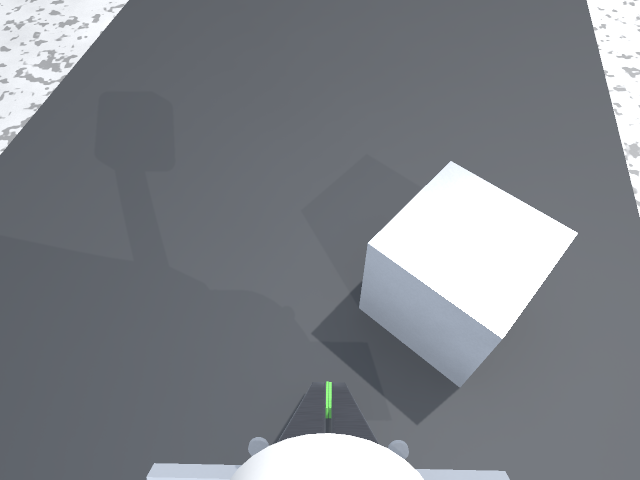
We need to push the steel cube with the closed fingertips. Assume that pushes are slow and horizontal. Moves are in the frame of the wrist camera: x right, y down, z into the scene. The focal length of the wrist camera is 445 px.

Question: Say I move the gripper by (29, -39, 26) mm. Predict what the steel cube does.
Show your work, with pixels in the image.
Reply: The push goes from (328, 386) to (392, 280).
In the image, it goes mostly up.
The center of mass is at (455, 275). Projected to the push's height, it's at (444, 297).
The push's line passes left of the center of mass.
Pushing up, left of the center of mass, turns it clockwise.
Answer: It slides, and turns clockwise by about 25° (seen from above).

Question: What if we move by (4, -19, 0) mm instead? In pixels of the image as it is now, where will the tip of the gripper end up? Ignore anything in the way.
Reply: (339, 337)

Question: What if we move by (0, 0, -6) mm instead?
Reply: (329, 391)
